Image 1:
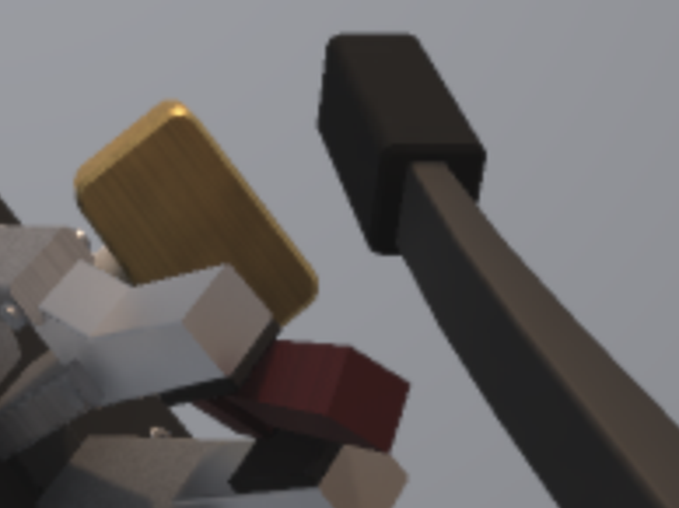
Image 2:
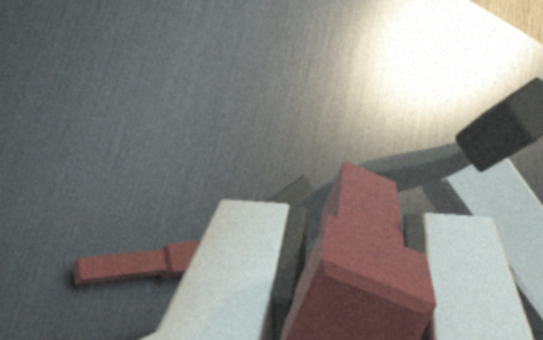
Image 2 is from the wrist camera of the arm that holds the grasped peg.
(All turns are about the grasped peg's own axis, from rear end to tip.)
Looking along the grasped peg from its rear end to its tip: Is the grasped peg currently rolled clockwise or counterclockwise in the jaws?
clockwise

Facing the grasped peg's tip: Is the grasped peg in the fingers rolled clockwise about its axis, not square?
no

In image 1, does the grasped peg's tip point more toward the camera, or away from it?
toward
